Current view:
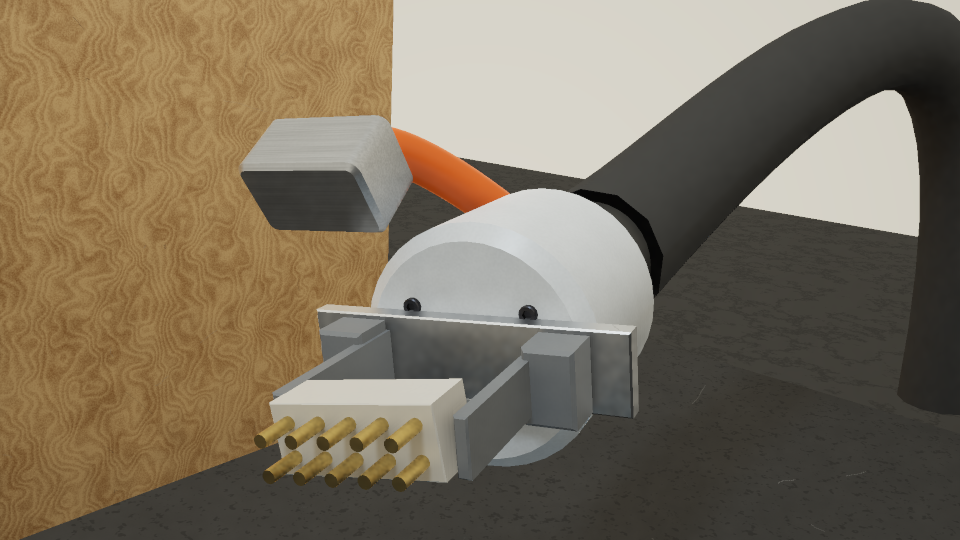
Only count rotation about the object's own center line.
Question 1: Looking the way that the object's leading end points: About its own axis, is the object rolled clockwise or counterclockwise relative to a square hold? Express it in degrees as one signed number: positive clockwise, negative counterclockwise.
+6
